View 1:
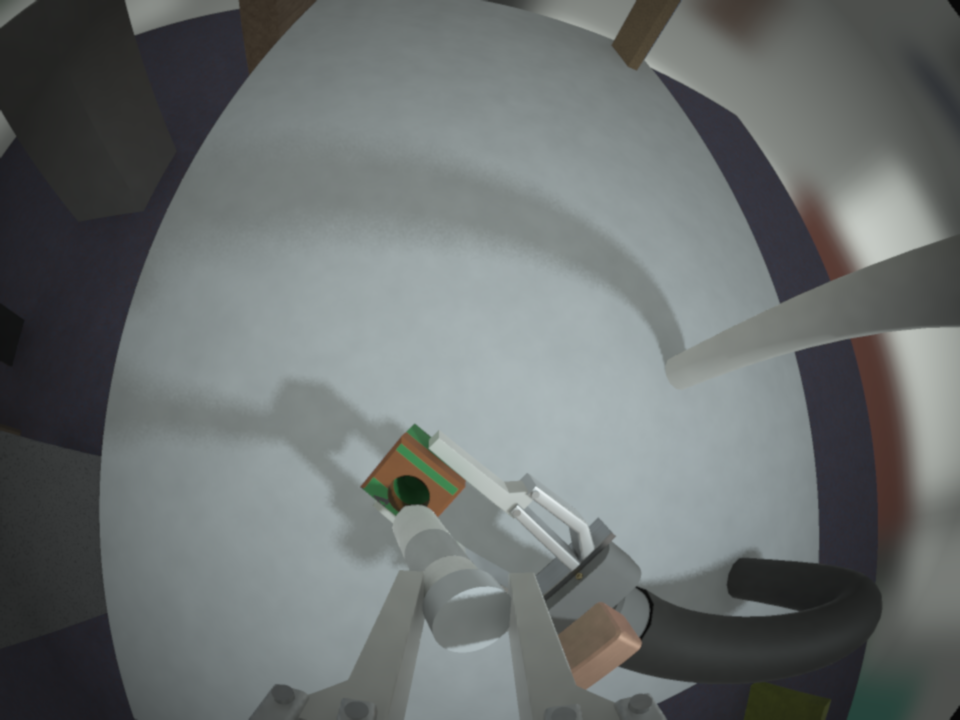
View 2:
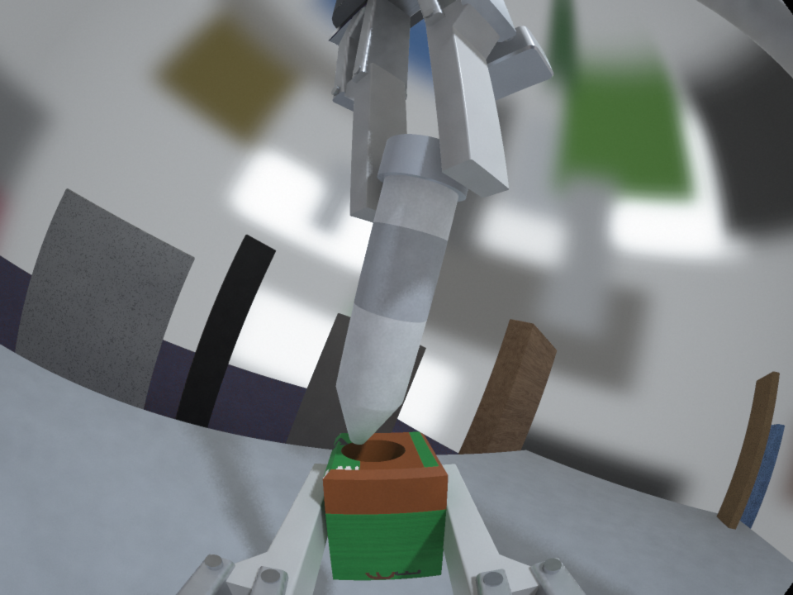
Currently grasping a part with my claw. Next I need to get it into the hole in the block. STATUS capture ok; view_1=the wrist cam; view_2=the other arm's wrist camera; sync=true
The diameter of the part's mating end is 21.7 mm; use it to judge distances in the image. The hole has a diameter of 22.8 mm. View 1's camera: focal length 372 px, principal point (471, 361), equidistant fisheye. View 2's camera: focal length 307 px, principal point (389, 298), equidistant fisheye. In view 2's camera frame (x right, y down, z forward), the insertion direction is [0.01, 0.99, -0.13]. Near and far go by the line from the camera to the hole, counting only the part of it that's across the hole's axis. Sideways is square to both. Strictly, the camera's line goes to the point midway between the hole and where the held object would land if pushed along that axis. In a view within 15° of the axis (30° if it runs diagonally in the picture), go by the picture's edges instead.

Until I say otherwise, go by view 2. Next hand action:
Swing the part's back end 13° left and 18° to the far side, pivoting on its tip. Move the part 5 mm right and 4 mm to the far side. Then push it straight in.
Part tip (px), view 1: (406, 511)
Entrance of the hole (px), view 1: (408, 495)
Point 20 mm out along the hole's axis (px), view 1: (401, 509)
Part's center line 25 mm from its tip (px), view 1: (418, 531)
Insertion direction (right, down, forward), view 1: [0.01, 0.01, 1.00]
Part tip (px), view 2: (357, 439)
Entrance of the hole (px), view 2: (373, 449)
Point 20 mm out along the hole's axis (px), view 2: (372, 396)
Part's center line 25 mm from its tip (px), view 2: (373, 376)
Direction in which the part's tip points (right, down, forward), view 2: [-0.24, 0.96, 0.16]
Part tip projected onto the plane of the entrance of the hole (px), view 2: (357, 454)
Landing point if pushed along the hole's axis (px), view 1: (408, 507)
